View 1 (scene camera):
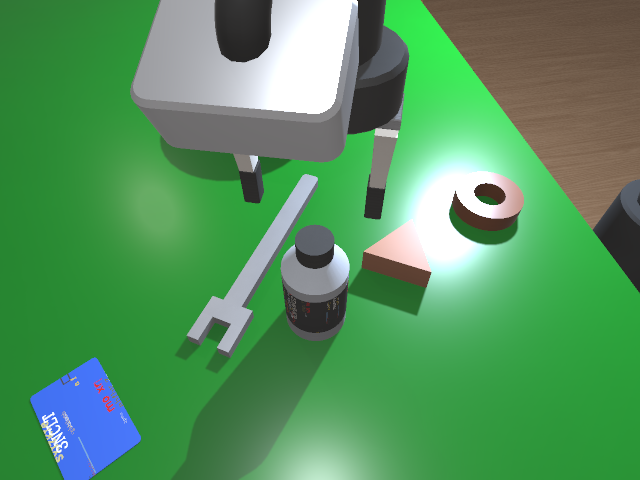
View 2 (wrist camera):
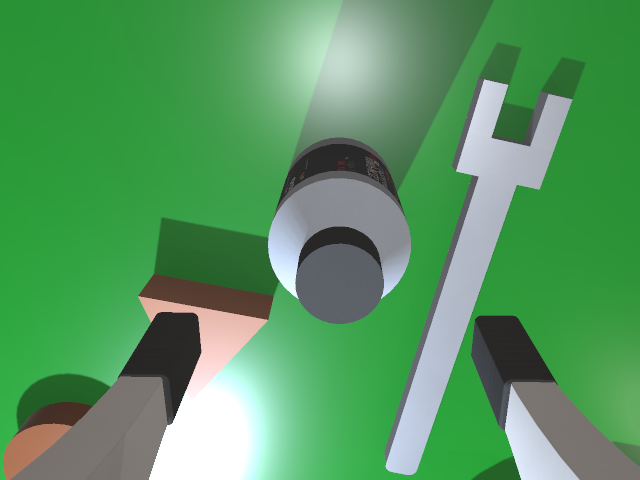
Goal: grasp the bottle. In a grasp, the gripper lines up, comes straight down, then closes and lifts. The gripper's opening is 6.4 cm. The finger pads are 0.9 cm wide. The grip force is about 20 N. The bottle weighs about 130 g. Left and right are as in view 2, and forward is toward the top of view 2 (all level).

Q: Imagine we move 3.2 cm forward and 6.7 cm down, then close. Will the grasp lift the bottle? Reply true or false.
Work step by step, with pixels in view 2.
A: Open fingertips: [237, 141] and [435, 142]
Their height above the table: 8.4 cm
Way in: clear.
Between the pads: nothing. They close 2.0 cm to the side of it.
Answer: false
